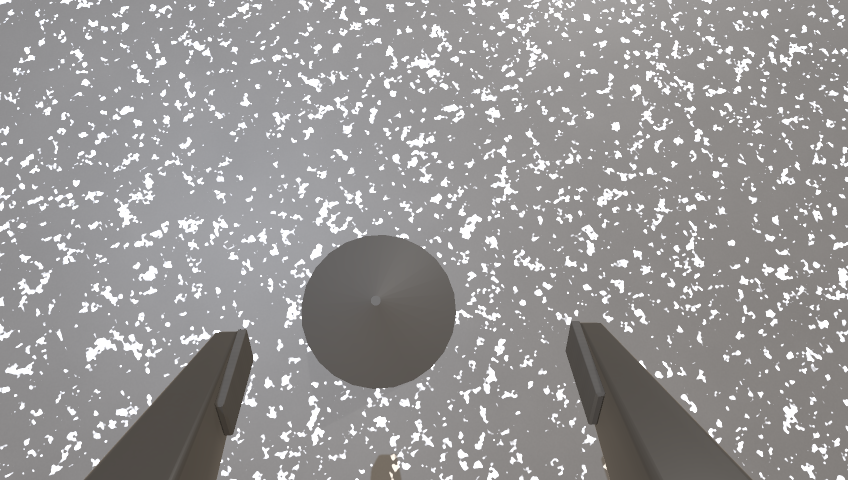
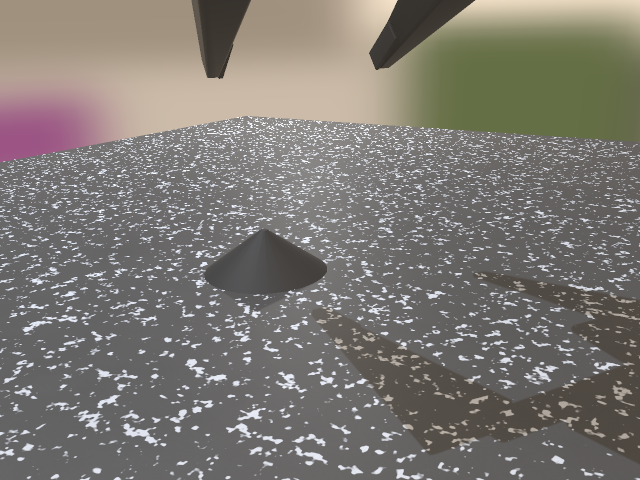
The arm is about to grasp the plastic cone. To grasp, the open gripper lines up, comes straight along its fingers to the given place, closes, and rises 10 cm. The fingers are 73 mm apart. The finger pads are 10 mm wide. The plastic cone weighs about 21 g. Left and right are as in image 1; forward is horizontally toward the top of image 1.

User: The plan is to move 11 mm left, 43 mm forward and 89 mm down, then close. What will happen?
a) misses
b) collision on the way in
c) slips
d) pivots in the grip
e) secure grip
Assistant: c

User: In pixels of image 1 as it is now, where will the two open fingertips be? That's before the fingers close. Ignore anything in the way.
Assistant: (290, 252) and (476, 248)

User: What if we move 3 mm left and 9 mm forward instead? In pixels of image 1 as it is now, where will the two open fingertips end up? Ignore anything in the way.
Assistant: (242, 302) and (554, 295)

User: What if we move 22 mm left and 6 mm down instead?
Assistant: (163, 345) and (469, 337)

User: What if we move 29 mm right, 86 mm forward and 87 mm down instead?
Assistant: (393, 149) and (571, 146)

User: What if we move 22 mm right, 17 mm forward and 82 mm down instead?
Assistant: (371, 316) and (567, 311)

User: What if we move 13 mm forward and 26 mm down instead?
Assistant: (278, 304) and (541, 298)

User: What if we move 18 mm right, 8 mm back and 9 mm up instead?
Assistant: (321, 376) and (662, 367)
